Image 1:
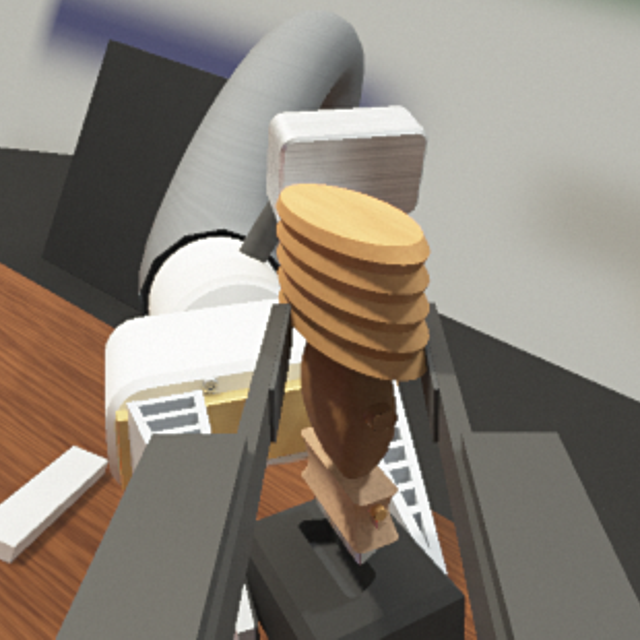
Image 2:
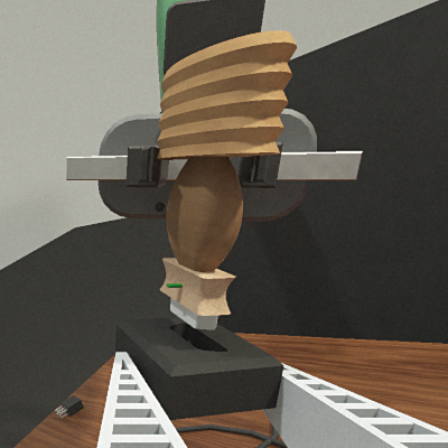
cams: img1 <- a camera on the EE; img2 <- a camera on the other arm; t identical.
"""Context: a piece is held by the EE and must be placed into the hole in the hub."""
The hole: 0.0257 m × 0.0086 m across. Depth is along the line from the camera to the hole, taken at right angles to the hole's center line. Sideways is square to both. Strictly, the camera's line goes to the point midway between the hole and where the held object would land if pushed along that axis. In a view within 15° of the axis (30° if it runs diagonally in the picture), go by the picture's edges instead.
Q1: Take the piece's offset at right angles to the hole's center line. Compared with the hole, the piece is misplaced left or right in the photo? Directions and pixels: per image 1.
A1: Right
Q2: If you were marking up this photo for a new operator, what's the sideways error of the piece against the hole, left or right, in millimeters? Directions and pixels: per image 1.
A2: Right, 2 mm
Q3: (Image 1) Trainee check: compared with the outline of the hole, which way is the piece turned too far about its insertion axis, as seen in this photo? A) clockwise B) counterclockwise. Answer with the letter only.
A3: A
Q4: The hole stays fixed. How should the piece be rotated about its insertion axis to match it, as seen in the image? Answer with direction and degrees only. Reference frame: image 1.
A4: counterclockwise 2 degrees
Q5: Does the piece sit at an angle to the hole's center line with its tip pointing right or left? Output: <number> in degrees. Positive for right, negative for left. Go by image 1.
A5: 0
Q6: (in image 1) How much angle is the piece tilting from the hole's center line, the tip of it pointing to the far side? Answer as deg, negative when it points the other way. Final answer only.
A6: 0
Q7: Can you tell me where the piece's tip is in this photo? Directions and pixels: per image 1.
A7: (347, 527)
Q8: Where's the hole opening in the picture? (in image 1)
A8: (337, 552)
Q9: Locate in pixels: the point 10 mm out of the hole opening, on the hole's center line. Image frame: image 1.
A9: (337, 512)
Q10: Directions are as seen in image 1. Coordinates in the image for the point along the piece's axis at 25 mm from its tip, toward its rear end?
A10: (346, 424)
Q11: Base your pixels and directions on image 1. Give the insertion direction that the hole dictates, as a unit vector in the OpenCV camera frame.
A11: [0.01, 0.98, 0.19]
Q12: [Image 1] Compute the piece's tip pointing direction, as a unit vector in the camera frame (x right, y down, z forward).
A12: [0.01, 0.98, 0.19]
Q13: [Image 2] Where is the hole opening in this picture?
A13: (194, 336)
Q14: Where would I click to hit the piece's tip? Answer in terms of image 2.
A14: (189, 318)
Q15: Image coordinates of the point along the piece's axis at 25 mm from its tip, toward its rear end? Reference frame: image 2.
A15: (198, 240)
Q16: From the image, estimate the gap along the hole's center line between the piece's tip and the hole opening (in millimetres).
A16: 6
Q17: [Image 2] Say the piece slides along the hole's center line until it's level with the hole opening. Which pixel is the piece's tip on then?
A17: (187, 336)
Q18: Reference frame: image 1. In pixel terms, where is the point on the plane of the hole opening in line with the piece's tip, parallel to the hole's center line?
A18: (347, 551)
